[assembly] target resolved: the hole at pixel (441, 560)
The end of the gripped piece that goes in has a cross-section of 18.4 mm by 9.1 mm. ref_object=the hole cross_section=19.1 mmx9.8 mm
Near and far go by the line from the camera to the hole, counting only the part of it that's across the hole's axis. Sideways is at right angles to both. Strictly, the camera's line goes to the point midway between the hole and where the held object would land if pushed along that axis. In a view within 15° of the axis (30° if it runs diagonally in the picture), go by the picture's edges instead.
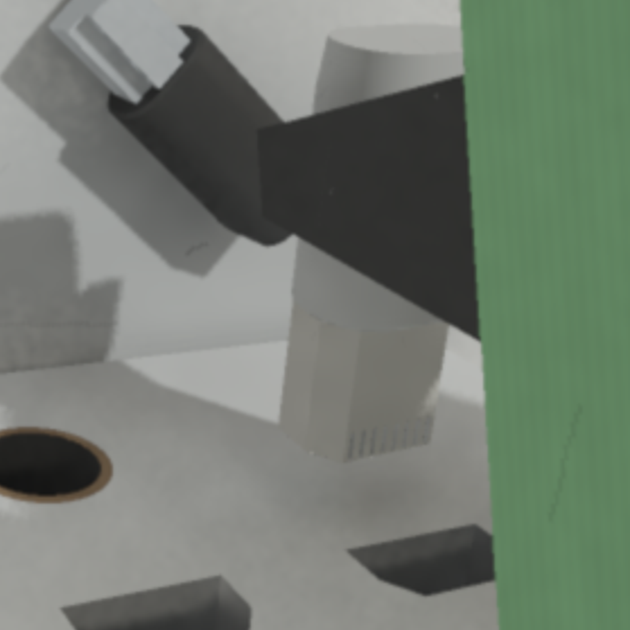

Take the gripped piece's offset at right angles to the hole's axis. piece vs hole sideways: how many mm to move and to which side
10.6 mm, right
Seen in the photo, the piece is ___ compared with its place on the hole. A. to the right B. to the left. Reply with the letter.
B
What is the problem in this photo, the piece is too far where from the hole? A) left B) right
A
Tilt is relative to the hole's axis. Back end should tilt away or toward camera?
away
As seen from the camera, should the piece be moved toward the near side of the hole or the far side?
near
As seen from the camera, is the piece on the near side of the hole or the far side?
far
